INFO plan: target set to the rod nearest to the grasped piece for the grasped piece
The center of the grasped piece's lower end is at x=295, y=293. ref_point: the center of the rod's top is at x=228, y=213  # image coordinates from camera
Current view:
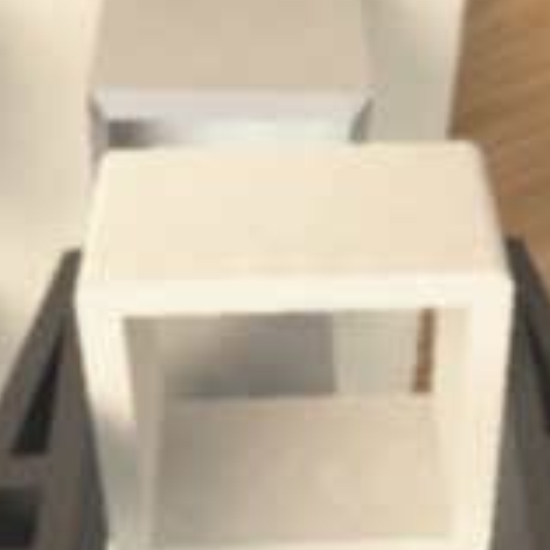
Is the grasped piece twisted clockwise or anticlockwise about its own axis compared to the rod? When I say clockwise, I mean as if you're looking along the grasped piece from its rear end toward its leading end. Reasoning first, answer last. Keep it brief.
Across its leading end, its midline runs from x=117, y=298 to x=471, y=287
Matched to the rod, that would run from x=117, y=290 to x=470, y=296
So it's rolled about 3° anticlockwise
So: anticlockwise
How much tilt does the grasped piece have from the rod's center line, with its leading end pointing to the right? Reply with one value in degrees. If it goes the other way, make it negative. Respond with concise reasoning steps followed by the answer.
Leading end at x=295, y=293
10 mm back along its center line: x=297, y=366
If it were straight, that would be at x=298, y=372
The difference has a component of 0.9 px to the left
At about 11.64 px/mm, that's 0.9 / 11.64 = 0.1 mm
Its rear end leans asin(0.1 / 10) = 1° that way, so its leading end points to the right
So: 1
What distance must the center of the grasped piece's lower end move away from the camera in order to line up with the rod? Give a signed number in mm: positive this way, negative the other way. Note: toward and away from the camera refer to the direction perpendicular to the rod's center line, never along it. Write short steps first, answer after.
Leading end at x=295, y=293, rod at x=228, y=213
Gap along the axis ≈ 7.7 mm
Pushed straight on, it lands at x=294, y=238
Its miss has a component of 24.8 px further from the camera
Scale that way ≈ 7.97 px/mm
Offset = 24.8 / 7.97 = 3.1 mm
So: -3.1
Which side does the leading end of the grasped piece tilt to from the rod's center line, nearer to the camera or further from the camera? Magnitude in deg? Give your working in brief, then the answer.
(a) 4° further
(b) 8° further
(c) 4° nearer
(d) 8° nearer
Leading end at x=295, y=293
10 mm back along its center line: x=297, y=366
If it were straight, that would be at x=298, y=372
The difference has a component of 5.8 px nearer to the camera
At about 8.08 px/mm, that's 5.8 / 8.08 = 0.7 mm
Its rear end leans asin(0.7 / 10) = 4° that way, so its leading end points further from the camera
So: a
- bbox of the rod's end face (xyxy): [107, 118, 350, 298]
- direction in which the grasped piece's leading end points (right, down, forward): [-0.05, -0.57, 0.82]
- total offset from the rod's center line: 7.0 mm
